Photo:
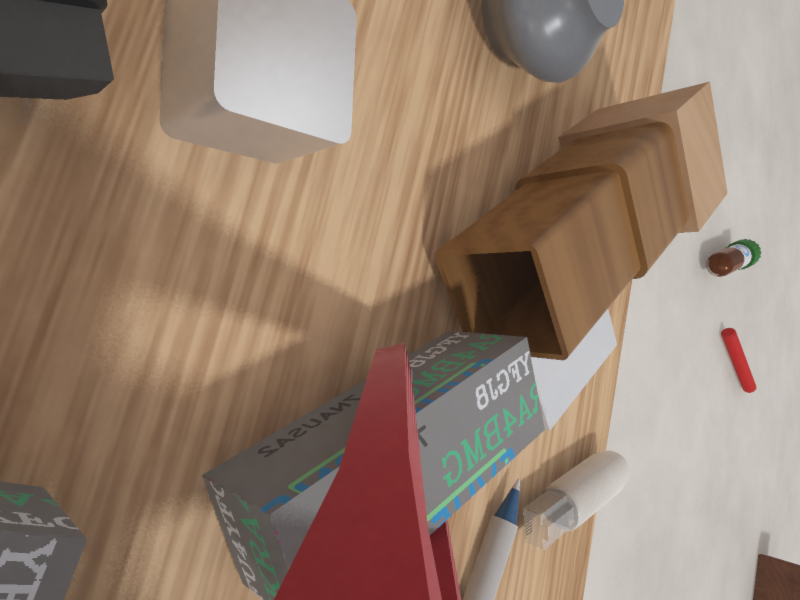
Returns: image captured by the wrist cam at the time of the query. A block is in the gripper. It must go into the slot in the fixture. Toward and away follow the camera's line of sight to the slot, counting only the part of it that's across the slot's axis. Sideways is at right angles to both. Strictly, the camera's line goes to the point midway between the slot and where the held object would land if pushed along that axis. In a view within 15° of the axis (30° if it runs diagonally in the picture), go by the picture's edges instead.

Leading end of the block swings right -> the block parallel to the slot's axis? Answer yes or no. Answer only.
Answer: No
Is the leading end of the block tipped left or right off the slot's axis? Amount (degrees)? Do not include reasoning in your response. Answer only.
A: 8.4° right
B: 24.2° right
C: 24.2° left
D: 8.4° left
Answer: A
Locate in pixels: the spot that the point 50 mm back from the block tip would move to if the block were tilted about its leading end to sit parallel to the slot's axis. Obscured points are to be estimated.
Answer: (365, 519)
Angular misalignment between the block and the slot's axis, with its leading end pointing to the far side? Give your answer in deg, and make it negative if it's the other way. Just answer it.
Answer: 6.5
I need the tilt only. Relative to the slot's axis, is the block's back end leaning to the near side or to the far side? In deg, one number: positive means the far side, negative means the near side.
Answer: -6.5
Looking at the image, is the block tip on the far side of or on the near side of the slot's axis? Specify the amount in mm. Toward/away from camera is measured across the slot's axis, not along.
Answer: Far side, 15 mm
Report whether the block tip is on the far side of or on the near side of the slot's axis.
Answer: Far side
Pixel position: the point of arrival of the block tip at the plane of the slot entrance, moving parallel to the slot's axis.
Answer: (506, 366)
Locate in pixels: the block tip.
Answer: (495, 377)
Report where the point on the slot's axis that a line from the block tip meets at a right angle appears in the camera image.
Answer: (486, 314)
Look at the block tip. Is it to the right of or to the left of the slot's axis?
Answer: Right
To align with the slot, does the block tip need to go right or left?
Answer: Left
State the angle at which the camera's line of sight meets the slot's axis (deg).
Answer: 47.1°
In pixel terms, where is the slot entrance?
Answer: (498, 303)
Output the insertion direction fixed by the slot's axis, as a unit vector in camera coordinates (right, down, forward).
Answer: [0.63, -0.51, 0.58]
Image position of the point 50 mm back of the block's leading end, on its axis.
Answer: (350, 483)
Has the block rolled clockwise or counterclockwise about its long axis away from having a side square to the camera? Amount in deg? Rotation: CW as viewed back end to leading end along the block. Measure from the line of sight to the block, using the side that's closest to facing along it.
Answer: Clockwise, 33.9°
